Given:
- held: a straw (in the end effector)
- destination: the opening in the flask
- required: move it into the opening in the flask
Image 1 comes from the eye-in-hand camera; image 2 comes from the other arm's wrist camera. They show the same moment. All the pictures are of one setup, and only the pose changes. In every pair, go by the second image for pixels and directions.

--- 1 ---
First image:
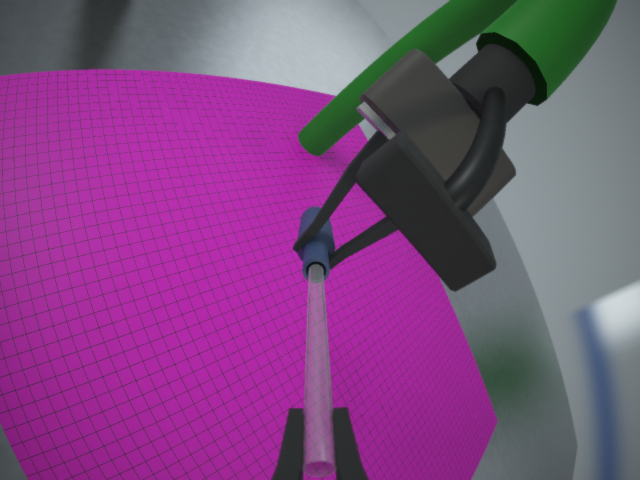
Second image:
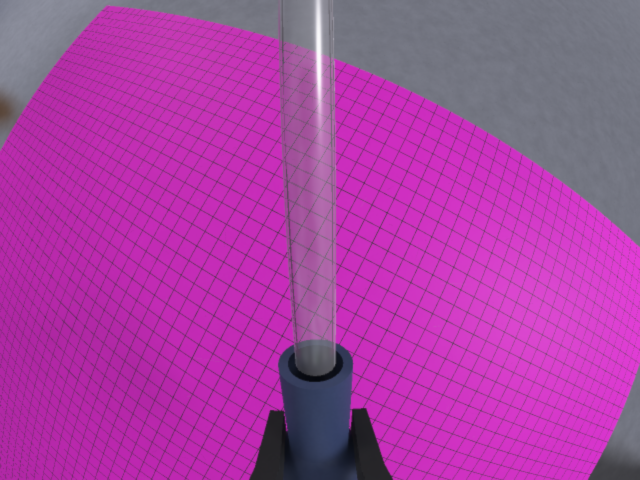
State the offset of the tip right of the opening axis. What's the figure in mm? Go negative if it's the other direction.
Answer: 0.0
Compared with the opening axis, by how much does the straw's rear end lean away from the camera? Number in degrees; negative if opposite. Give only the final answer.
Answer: 0
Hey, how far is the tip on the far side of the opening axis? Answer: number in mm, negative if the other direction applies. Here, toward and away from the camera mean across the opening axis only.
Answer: 0.0
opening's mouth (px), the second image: (315, 362)
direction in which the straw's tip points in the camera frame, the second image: [0.02, 0.93, 0.36]
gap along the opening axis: 0.1 mm

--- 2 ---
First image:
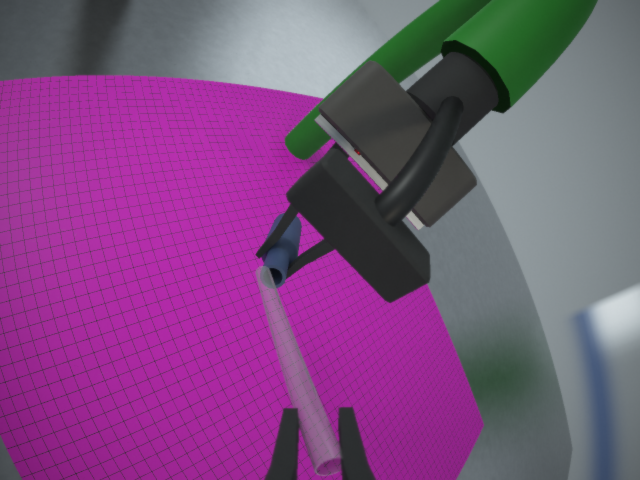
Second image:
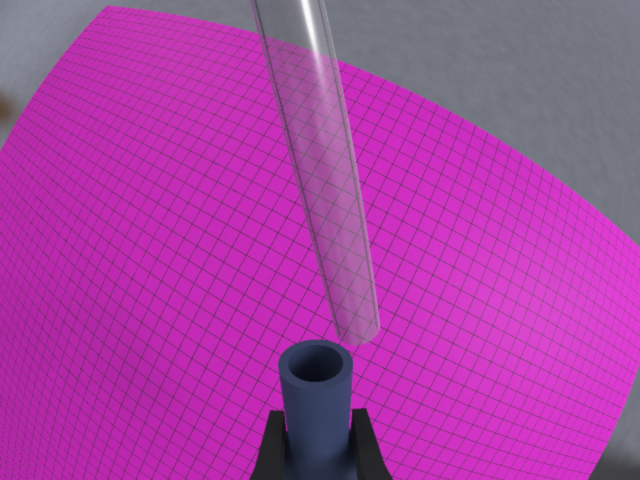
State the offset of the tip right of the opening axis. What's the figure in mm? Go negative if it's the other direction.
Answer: 8.6
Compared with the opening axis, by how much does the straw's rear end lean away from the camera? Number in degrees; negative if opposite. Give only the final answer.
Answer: -11
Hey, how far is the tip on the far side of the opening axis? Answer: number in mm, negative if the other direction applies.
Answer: -2.0
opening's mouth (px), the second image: (315, 362)
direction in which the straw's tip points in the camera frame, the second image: [0.20, 0.83, 0.53]
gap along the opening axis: 11.3 mm

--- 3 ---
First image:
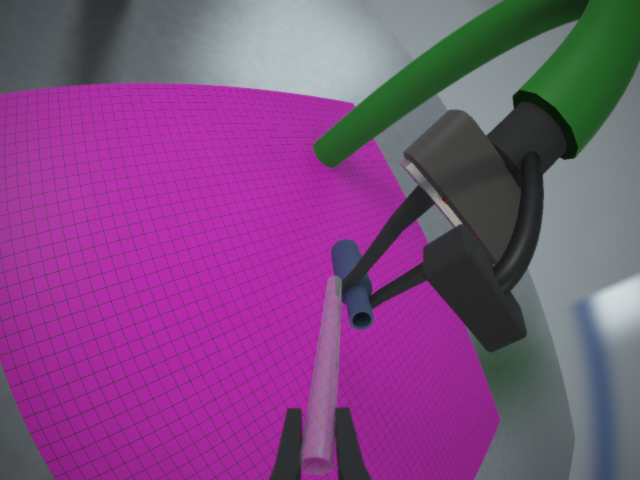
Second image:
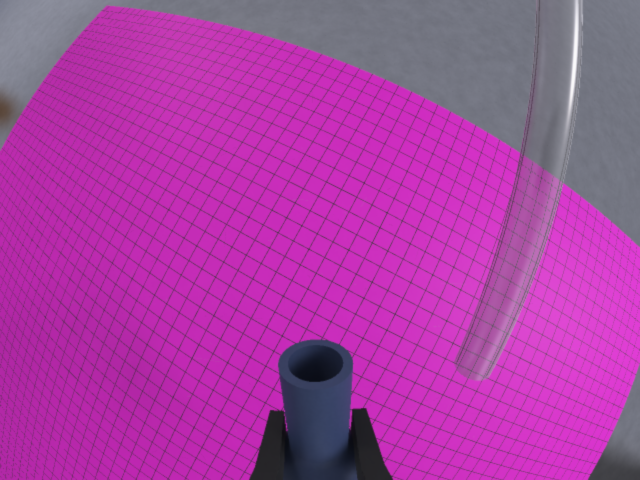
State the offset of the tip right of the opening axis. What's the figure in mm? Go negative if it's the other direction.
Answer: 34.2
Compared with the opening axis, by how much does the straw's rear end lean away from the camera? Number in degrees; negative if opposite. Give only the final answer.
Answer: 2
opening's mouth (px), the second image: (315, 362)
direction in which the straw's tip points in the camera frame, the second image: [-0.12, 0.93, 0.36]
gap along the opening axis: 1.8 mm

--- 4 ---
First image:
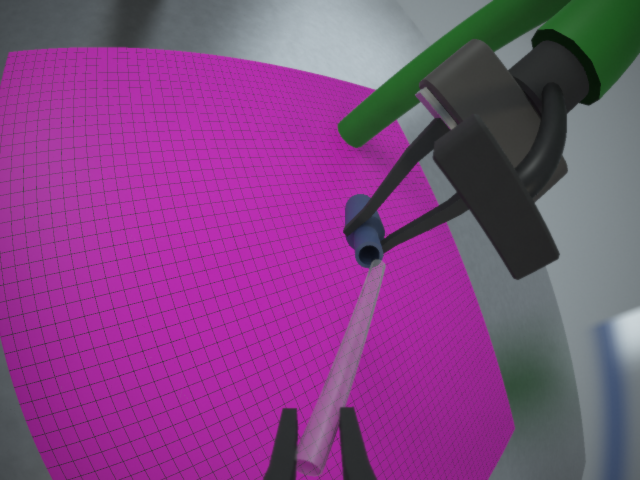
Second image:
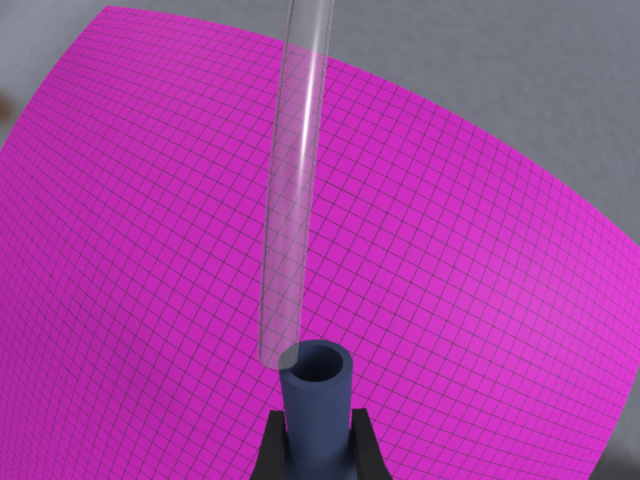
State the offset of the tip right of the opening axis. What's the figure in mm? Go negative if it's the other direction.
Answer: -8.3
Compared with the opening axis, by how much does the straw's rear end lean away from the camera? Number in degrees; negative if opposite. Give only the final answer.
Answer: 10
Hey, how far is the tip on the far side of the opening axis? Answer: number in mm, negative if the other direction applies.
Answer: 1.1
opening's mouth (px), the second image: (315, 362)
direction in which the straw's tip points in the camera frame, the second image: [-0.10, 0.98, 0.19]
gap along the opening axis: 1.1 mm

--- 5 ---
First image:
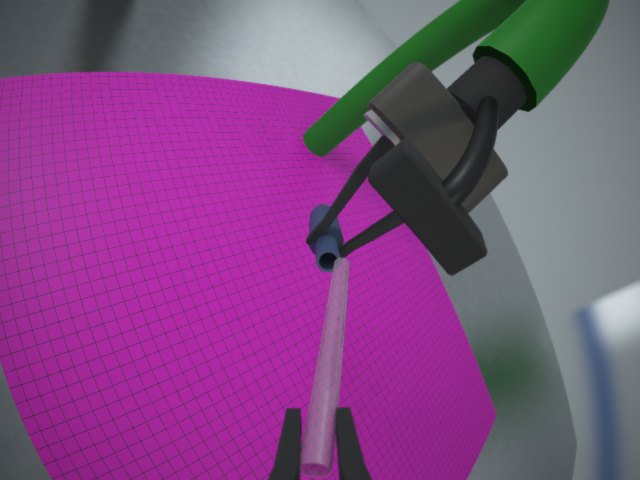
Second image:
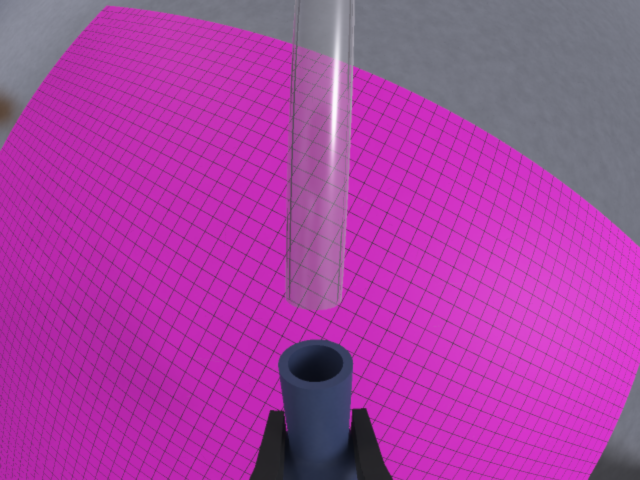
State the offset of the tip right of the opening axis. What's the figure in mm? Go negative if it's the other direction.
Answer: 0.1
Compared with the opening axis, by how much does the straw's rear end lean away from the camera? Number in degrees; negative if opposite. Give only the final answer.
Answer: 7
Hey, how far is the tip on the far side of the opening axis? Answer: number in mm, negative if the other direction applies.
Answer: -9.9
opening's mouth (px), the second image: (315, 362)
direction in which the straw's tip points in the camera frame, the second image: [-0.04, 0.97, 0.25]
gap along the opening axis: 23.1 mm
